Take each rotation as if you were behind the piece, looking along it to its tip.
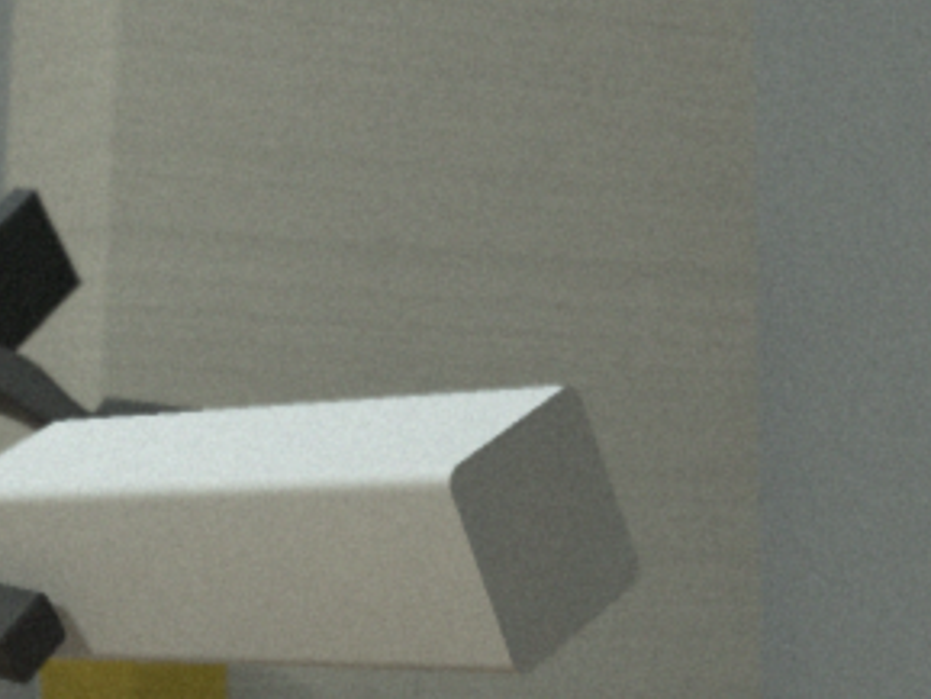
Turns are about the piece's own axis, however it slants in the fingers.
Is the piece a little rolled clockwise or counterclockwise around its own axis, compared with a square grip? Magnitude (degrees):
15° counterclockwise

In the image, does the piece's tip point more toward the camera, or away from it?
Toward

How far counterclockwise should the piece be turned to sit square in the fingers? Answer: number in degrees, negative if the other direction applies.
-15
